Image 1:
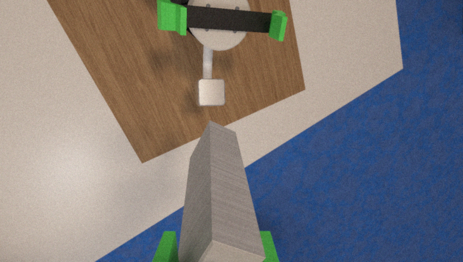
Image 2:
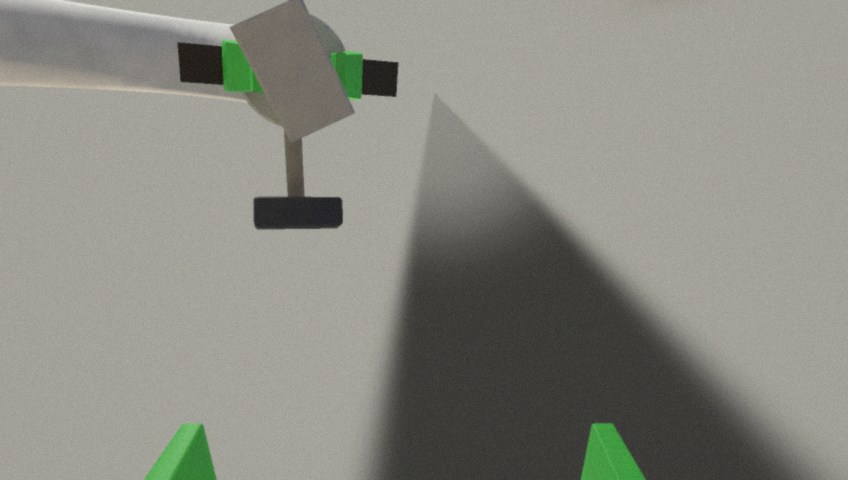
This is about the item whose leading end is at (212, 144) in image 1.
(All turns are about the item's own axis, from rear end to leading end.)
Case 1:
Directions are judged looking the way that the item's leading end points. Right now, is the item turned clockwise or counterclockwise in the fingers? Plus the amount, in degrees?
28° clockwise
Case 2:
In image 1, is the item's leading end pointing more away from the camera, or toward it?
away
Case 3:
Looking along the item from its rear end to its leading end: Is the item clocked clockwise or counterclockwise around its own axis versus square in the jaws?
clockwise
